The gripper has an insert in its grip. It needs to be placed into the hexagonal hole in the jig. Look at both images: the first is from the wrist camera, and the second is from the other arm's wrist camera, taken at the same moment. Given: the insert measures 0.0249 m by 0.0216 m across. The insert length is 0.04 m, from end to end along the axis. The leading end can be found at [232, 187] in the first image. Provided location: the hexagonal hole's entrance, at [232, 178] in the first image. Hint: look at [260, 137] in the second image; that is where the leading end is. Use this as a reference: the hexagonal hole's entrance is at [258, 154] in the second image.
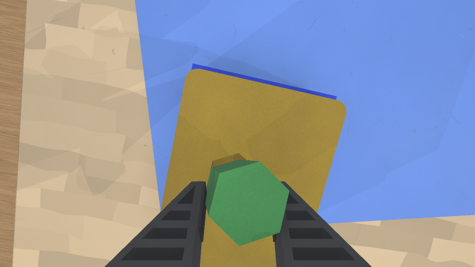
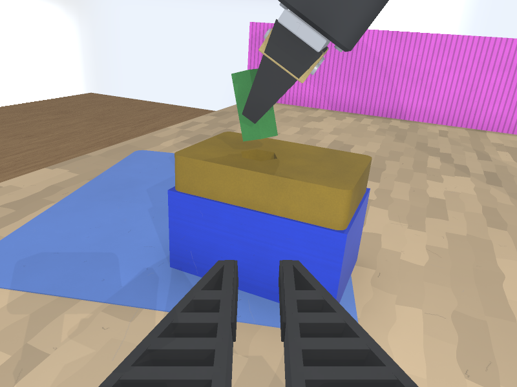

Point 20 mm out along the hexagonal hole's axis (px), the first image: [231, 196]
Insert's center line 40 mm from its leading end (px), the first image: [249, 202]
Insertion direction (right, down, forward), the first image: [0.00, -0.19, 0.98]
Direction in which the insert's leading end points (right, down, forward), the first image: [-0.15, 0.08, 0.99]
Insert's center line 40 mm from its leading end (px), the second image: [249, 72]
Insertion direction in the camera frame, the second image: [-0.06, 0.92, 0.39]
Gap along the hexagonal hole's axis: 11.1 mm
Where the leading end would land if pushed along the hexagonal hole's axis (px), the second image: [258, 154]
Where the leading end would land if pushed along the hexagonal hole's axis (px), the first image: [232, 178]
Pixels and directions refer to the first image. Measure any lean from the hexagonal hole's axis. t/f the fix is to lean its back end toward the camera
false
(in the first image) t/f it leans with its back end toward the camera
true
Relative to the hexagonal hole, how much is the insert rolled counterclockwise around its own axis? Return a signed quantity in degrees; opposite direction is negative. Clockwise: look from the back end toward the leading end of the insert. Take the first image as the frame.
-2.8
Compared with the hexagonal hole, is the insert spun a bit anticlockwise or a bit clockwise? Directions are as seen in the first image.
clockwise
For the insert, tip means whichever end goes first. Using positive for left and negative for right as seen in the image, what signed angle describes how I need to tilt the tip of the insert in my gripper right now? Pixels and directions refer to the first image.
-7.6°
